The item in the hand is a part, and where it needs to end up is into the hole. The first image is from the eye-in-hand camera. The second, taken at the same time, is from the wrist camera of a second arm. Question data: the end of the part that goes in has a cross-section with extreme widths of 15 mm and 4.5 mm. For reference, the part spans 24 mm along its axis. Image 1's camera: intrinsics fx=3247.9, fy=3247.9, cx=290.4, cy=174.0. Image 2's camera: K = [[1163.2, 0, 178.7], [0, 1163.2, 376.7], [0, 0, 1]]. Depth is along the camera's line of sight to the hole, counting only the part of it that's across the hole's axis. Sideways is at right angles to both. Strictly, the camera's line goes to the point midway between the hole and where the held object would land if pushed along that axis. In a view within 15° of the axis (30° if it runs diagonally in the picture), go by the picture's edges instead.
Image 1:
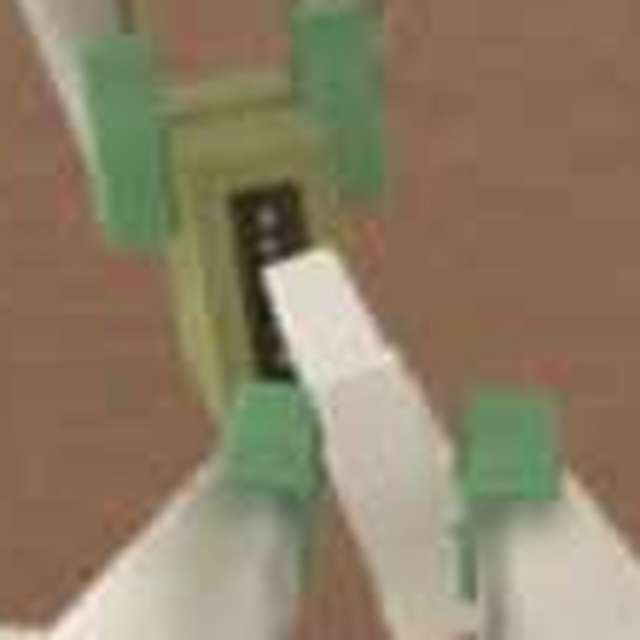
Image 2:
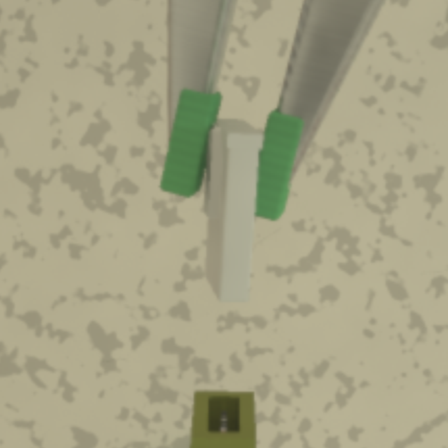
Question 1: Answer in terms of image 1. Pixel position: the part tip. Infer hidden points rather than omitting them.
[334, 366]

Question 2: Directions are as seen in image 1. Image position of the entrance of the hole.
[279, 294]

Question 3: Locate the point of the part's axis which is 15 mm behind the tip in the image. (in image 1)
[372, 450]

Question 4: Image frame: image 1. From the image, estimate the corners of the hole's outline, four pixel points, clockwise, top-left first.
[225, 192], [300, 177], [333, 395], [260, 409]

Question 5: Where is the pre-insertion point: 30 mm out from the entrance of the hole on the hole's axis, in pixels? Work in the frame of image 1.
[364, 438]

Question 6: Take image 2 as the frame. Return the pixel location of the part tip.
[225, 289]

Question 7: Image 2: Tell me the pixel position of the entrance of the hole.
[223, 413]

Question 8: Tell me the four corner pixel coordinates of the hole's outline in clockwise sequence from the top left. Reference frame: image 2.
[208, 395], [239, 396], [240, 432], [206, 431]

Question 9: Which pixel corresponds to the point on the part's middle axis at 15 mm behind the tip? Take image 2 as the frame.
[231, 190]

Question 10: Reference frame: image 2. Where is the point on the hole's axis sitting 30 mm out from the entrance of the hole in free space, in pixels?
[227, 227]

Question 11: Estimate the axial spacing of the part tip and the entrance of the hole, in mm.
21

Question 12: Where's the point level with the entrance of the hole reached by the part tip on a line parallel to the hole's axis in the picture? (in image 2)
[223, 417]

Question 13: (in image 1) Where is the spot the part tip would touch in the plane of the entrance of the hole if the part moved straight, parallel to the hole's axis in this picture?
[278, 272]

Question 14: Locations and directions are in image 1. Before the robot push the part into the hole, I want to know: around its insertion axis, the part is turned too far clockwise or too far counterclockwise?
Too far counterclockwise

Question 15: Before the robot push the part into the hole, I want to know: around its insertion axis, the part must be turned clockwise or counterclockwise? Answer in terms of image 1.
Clockwise

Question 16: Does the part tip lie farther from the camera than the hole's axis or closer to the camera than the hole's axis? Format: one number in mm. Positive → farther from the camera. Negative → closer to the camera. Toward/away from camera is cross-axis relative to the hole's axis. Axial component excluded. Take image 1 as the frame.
-1

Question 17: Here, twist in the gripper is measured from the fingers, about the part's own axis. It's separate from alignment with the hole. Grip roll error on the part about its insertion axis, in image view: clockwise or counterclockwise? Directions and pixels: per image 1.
counterclockwise

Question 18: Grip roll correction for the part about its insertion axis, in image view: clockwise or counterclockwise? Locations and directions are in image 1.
clockwise
